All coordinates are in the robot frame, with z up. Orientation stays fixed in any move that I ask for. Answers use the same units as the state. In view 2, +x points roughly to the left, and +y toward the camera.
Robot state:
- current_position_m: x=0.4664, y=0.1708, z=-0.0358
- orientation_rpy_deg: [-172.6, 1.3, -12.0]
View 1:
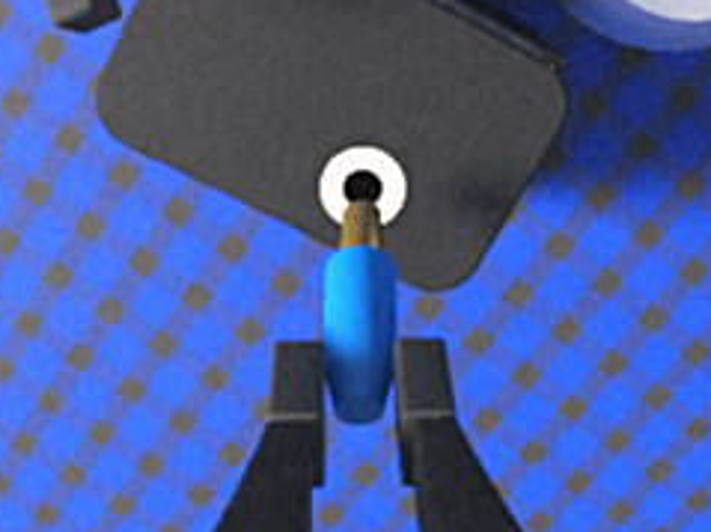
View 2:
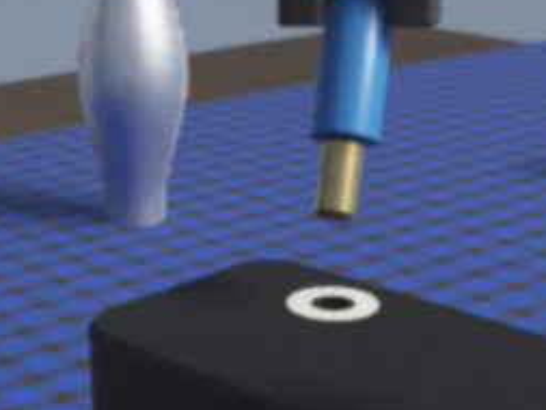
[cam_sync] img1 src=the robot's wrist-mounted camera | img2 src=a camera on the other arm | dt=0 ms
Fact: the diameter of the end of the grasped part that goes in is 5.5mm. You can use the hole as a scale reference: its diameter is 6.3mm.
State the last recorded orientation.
[-172.6, 1.3, -12.0]
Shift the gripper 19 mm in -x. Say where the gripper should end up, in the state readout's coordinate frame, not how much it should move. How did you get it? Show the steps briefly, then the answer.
Now at x=0.4664, y=0.1708, z=-0.0358
Move by x=-0.0190, y=0.0000, z=0.0000
x: 0.4664 - 0.0190 = 0.4474
y: 0.1708 + 0.0000 = 0.1708
z: -0.0358 + 0.0000 = -0.0358
Answer: x=0.4474, y=0.1708, z=-0.0358
